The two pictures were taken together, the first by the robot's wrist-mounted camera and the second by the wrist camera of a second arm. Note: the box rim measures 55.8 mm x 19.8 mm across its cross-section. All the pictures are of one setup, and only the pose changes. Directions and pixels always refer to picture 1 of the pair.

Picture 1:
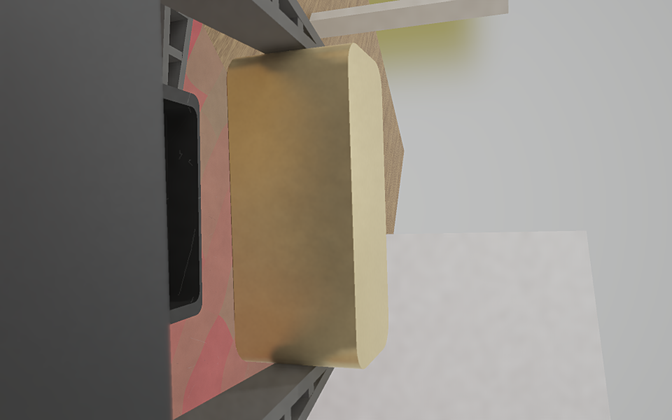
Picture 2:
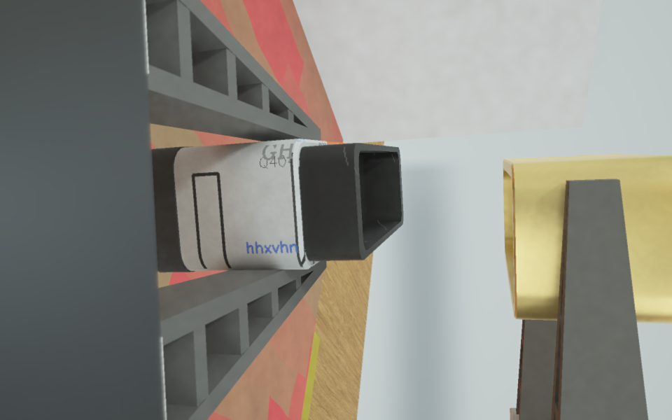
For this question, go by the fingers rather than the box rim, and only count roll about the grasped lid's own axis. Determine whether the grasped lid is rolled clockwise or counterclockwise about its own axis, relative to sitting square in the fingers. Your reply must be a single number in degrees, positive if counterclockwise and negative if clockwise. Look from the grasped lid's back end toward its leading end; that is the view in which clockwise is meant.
0
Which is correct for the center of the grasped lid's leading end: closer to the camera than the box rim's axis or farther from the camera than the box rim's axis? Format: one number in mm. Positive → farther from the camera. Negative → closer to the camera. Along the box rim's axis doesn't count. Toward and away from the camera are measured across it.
-7
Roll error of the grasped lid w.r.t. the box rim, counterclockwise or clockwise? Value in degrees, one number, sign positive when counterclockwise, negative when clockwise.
0
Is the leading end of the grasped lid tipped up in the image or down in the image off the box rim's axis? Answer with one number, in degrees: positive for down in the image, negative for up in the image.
1
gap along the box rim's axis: 25 mm

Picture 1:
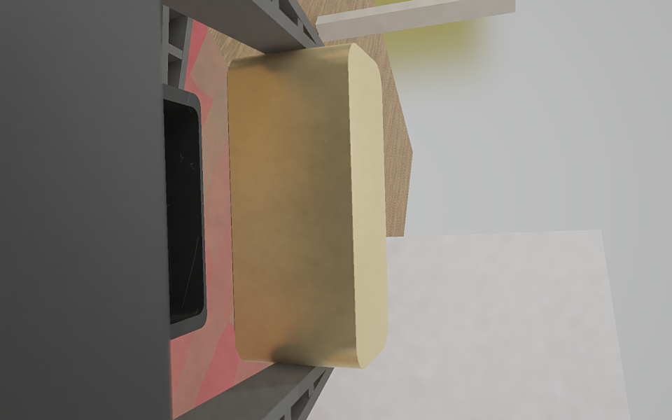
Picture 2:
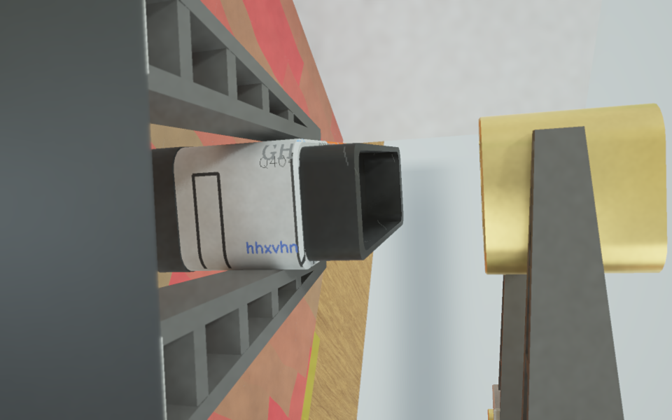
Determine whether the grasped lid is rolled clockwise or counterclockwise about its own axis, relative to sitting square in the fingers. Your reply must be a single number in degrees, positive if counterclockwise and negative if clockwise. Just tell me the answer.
0
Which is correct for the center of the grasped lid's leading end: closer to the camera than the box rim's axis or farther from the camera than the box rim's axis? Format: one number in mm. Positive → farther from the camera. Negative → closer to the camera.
0
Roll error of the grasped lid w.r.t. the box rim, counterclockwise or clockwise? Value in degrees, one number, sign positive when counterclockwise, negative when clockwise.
0
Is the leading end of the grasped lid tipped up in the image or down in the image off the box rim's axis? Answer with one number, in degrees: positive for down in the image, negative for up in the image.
0
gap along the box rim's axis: 20 mm

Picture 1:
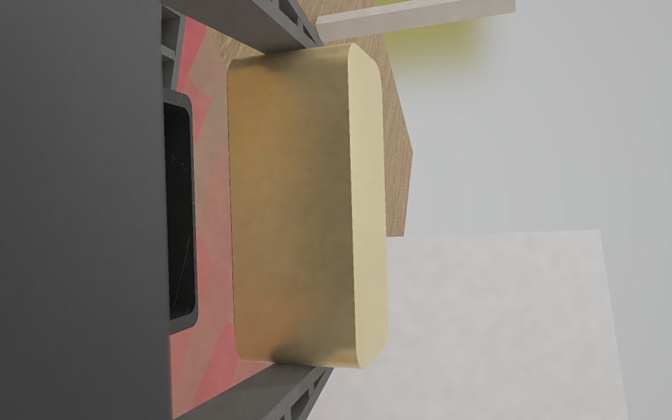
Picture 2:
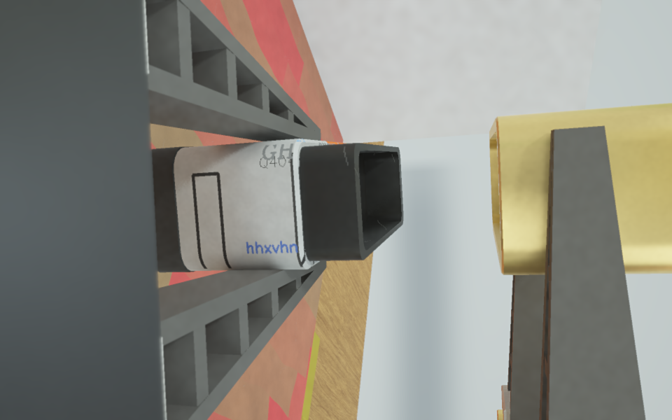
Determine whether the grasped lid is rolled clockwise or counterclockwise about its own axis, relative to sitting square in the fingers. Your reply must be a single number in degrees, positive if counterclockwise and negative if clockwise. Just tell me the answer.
0
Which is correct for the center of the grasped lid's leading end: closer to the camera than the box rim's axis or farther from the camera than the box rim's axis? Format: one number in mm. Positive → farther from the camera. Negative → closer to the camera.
0
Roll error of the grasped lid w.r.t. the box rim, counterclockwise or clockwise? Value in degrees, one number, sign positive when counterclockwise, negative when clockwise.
0
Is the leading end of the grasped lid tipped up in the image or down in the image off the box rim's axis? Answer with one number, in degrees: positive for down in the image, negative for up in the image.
0
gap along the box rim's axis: 22 mm
